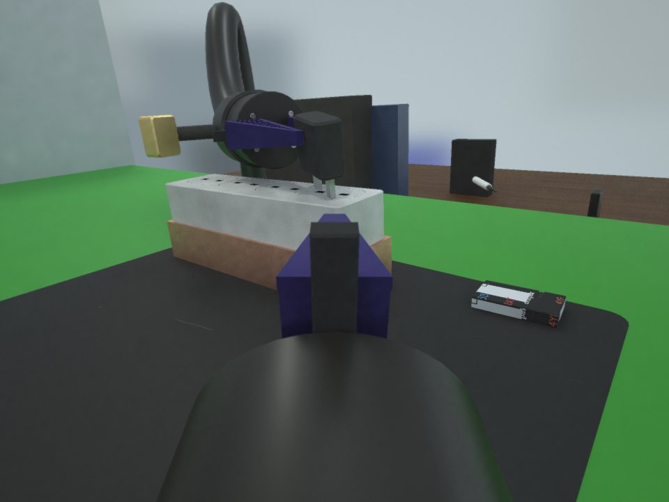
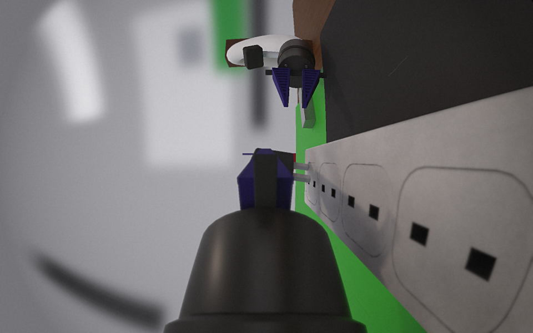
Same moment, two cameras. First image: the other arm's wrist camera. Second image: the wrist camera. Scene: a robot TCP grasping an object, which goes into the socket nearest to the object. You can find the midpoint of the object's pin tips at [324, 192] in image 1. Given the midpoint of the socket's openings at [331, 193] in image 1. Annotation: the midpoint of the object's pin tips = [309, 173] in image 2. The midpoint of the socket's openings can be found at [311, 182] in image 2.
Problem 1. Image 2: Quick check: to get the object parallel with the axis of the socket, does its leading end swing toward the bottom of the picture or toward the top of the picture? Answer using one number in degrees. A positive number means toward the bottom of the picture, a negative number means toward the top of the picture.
-9
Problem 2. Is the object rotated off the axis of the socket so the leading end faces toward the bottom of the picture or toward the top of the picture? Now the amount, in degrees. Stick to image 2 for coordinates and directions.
9° down
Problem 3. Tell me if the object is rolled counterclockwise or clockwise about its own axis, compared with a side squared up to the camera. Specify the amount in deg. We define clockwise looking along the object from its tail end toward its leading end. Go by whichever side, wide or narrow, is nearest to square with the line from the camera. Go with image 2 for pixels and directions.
28° clockwise
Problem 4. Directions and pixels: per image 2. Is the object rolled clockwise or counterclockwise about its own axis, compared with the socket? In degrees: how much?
26° clockwise
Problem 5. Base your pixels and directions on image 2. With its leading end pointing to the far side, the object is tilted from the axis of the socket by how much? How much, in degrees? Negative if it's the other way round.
-3
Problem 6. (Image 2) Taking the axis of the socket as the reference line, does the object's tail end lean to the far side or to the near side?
far side
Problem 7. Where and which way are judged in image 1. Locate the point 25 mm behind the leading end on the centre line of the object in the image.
[320, 158]
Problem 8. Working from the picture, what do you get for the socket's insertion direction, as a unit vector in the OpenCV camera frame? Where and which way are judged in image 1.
[0.06, 0.94, 0.35]
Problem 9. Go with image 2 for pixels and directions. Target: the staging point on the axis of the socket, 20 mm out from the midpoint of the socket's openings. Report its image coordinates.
[289, 182]
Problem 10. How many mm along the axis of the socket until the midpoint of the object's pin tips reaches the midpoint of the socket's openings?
2 mm
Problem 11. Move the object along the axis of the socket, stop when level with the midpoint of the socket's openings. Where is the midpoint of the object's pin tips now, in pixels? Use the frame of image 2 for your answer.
[311, 173]
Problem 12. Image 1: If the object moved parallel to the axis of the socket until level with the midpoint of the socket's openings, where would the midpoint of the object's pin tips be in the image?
[325, 195]
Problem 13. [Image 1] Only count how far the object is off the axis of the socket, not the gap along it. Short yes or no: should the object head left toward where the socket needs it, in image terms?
No
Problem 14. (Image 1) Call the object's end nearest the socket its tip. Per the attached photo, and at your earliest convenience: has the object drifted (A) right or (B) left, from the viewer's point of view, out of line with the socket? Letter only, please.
B
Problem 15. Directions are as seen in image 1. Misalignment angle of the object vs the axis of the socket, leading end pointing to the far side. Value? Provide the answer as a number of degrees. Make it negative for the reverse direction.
9
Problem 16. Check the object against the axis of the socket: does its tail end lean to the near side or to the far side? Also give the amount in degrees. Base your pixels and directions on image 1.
9° to the near side
